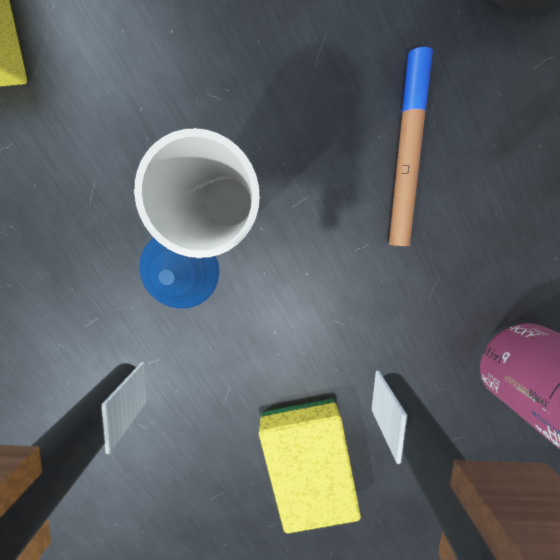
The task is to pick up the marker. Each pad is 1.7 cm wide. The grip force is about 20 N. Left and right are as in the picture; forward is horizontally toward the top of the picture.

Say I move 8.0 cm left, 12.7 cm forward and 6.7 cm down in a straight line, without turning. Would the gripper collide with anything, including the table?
Yes.
